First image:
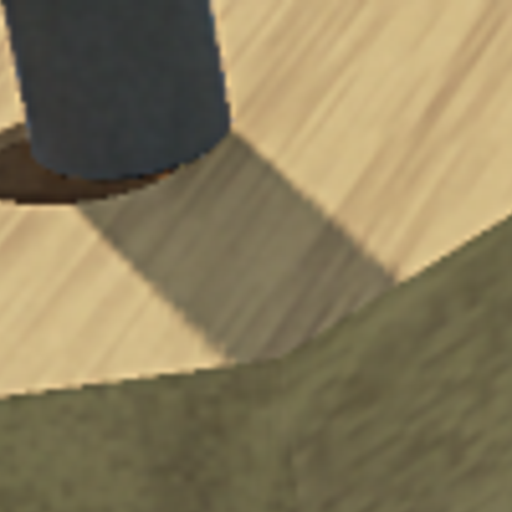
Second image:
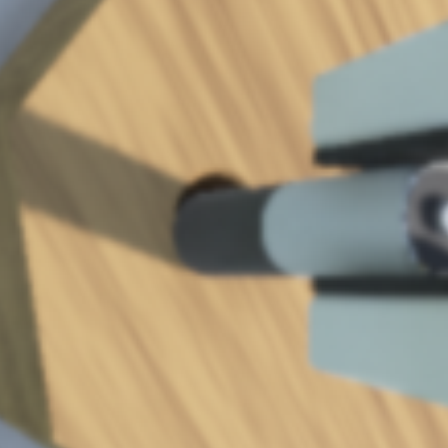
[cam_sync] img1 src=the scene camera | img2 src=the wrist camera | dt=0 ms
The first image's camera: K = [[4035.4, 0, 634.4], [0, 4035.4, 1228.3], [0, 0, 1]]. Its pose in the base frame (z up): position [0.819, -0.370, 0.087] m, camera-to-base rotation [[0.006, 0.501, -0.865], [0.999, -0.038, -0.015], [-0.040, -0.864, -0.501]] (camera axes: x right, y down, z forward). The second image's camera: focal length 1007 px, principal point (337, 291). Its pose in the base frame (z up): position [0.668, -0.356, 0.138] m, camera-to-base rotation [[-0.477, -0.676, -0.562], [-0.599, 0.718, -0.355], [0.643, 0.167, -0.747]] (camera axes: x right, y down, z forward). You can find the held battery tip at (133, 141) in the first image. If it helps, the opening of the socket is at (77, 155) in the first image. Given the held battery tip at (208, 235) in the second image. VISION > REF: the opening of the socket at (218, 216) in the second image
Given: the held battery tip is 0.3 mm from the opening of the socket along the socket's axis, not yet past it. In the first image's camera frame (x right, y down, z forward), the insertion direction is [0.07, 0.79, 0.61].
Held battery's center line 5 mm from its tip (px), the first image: (115, 49)
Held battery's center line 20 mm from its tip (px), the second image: (297, 229)
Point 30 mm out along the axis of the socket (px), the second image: (364, 212)
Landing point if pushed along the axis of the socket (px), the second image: (207, 235)
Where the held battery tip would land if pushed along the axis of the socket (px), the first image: (133, 146)
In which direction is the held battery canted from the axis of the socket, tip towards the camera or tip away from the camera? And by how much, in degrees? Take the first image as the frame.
1.3° away
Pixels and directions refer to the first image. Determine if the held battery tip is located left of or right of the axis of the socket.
Right
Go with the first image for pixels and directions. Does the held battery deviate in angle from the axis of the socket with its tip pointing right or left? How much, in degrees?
1.7° right
